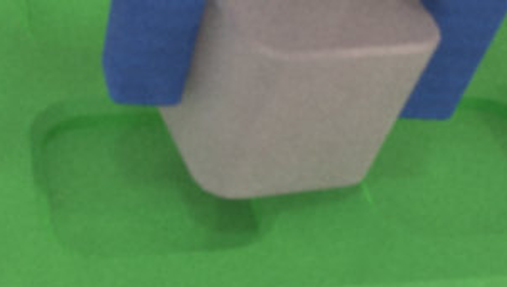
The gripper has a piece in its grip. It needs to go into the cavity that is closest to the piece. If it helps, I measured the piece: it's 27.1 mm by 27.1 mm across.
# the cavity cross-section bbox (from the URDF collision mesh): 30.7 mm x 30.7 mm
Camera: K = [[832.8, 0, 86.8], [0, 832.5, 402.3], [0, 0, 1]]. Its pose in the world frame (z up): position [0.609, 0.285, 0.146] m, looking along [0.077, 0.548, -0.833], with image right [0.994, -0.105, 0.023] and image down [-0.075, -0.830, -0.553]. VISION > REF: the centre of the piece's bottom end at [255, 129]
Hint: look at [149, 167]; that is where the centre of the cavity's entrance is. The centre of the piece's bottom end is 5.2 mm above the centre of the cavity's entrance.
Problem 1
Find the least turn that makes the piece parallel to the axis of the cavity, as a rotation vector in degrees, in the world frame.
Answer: [-2, -7, 0]
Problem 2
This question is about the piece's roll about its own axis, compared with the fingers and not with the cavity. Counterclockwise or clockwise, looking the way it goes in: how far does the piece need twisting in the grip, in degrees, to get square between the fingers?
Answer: clockwise, 11 degrees
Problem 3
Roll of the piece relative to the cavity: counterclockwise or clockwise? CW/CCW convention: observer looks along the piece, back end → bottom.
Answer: Counterclockwise
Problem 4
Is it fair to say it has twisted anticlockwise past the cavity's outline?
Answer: Yes
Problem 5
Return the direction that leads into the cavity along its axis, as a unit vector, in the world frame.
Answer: [0.00, 0.00, -1.00]
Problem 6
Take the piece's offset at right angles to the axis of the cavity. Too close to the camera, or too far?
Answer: Too far.
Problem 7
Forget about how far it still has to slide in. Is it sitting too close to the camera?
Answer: No
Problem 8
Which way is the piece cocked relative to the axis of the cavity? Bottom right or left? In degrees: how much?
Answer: Left, 7°
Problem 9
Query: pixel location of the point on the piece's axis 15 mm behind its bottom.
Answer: [291, 36]
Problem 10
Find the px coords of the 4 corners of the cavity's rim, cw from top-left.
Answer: [38, 106], [230, 97], [274, 236], [55, 249]
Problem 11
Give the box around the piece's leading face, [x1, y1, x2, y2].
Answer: [144, 67, 372, 202]
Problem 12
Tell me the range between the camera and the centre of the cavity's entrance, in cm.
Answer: 12.8 cm
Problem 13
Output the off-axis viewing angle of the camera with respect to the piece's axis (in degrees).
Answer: 54°
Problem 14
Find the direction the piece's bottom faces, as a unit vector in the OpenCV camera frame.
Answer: [-0.14, 0.53, 0.83]
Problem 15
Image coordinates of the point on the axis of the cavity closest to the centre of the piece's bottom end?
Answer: [152, 139]
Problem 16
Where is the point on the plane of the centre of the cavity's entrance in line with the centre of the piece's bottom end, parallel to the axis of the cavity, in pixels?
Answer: [249, 157]
